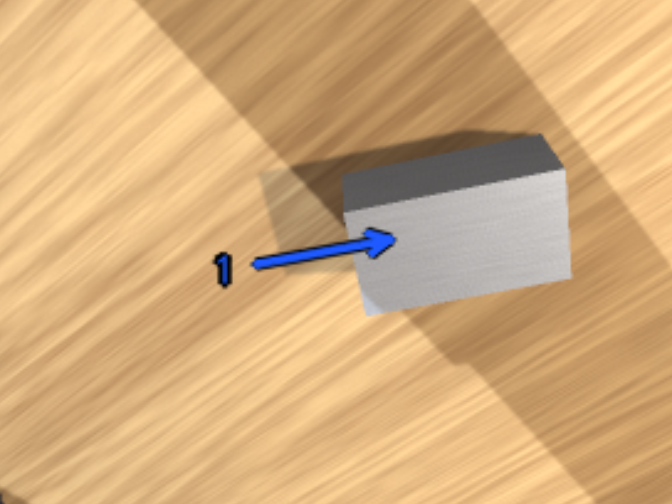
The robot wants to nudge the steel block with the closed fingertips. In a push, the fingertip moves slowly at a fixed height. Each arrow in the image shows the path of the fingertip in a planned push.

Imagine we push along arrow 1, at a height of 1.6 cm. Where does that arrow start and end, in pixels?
From (256, 264) to (389, 239)

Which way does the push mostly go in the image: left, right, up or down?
right

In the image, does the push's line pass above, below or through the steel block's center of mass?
Through it

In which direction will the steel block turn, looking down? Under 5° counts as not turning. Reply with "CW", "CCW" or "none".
none
